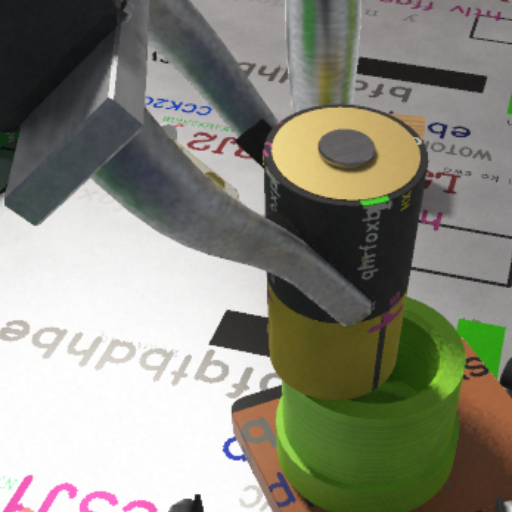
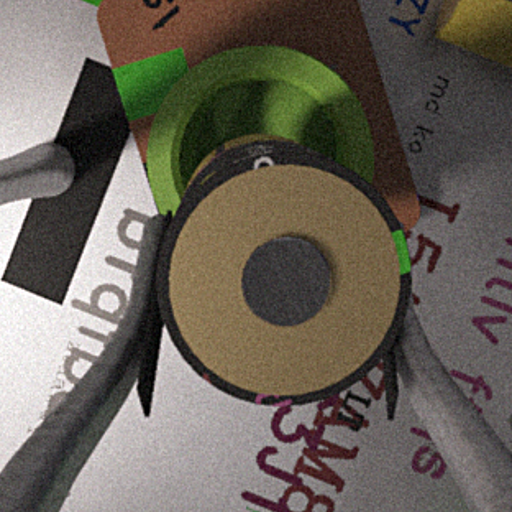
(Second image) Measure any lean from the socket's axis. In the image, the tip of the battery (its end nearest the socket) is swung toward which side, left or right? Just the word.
left
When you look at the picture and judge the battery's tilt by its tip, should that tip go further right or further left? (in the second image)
The tip should go further right.
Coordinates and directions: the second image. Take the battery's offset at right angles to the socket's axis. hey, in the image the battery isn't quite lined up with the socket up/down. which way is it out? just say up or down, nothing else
down
